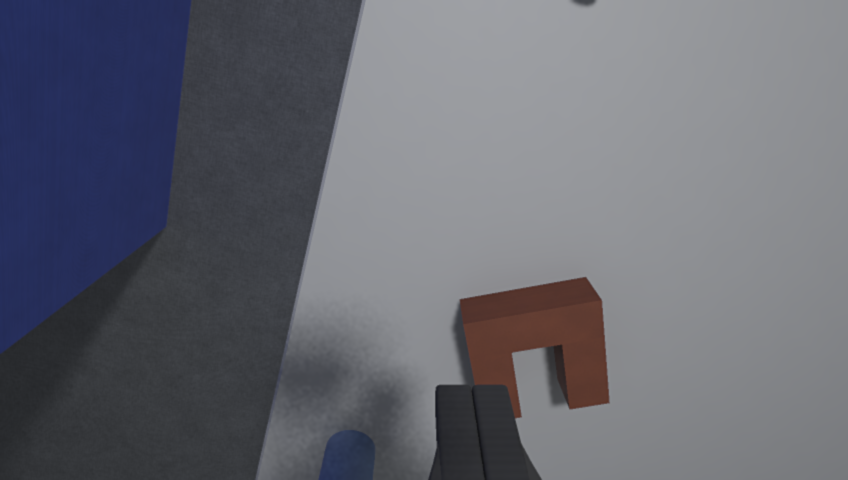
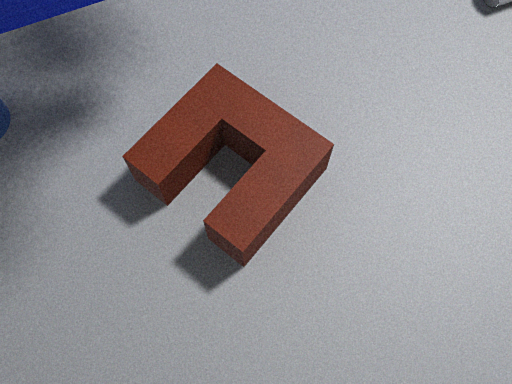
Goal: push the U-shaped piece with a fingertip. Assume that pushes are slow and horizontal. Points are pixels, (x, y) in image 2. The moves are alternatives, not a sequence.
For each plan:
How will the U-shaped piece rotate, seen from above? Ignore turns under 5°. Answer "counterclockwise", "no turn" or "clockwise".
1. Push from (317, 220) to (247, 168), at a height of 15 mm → no turn
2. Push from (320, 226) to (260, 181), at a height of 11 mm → no turn
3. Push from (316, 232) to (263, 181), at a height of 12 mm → no turn
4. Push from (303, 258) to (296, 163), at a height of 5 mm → counterclockwise
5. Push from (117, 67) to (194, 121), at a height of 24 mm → no turn
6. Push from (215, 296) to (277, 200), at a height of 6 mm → counterclockwise
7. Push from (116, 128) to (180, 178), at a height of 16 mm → counterclockwise
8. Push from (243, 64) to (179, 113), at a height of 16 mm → counterclockwise
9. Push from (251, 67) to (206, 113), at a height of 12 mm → counterclockwise
